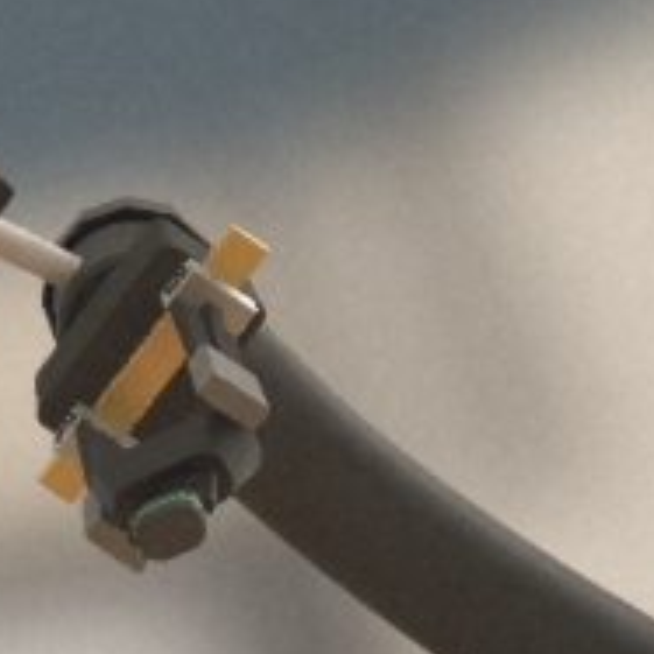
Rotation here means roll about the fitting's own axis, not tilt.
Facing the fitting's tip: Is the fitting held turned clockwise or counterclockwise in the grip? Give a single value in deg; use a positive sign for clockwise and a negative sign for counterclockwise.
26.5
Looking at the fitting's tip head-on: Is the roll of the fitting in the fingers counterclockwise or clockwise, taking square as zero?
Clockwise
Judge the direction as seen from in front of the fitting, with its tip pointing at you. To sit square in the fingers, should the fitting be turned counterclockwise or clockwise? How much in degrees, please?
Counterclockwise, 26.5°
